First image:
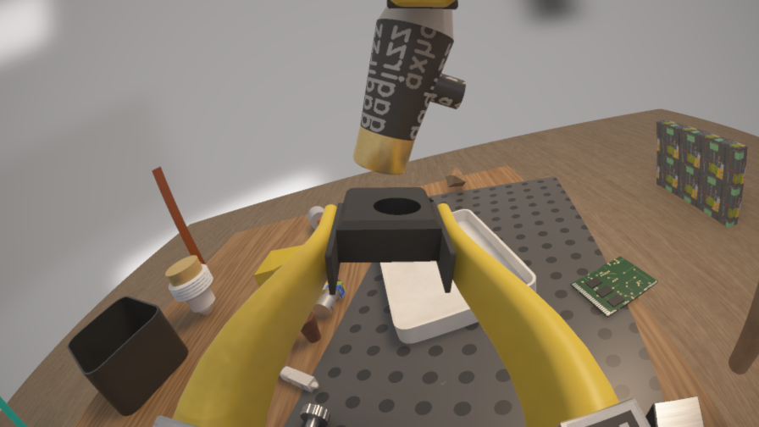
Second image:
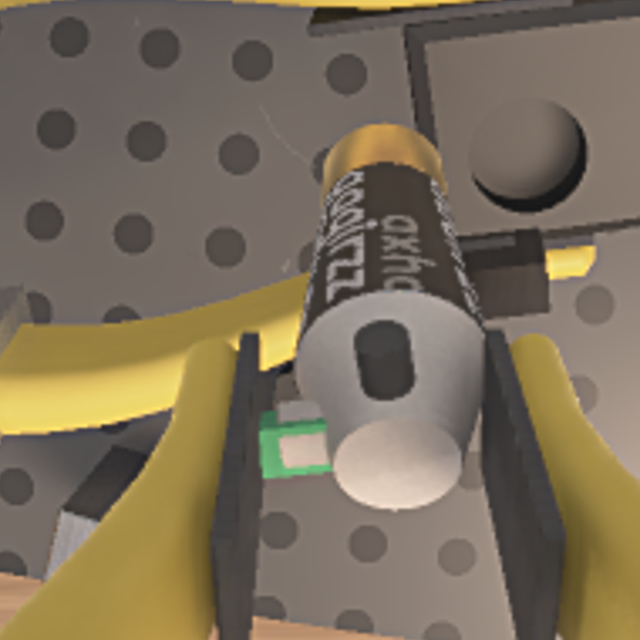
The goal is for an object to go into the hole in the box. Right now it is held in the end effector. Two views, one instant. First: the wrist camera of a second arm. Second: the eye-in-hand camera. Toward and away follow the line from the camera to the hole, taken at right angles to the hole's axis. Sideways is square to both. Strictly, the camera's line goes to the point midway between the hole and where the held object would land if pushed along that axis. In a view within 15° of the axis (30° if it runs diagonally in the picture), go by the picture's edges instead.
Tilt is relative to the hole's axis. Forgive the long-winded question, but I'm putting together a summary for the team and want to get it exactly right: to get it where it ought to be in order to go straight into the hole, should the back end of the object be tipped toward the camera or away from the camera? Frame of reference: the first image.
Away

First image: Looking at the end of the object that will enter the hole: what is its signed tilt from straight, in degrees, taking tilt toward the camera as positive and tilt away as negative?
-2.2°

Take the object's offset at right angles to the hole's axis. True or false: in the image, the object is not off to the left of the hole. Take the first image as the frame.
False

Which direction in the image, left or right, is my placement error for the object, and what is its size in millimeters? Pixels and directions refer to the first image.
Left, 6.3 mm

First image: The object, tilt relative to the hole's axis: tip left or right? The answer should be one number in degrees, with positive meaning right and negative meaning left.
-14.8

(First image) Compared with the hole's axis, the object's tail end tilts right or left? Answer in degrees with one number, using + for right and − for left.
14.8

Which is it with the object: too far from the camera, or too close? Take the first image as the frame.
Too close to the camera, 23.3 mm.

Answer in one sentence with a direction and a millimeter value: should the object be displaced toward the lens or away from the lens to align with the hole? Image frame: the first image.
It should be displaced 23.3 mm away from the lens.
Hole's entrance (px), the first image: (397, 205)
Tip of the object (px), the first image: (378, 164)
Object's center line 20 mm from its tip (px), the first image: (396, 101)
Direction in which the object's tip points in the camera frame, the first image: [-0.25, 0.88, 0.41]
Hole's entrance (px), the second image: (528, 156)
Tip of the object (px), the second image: (383, 173)
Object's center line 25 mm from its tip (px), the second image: (388, 281)
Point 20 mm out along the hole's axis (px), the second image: (549, 194)
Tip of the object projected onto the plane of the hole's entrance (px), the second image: (377, 132)
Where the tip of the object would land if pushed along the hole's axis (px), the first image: (379, 231)
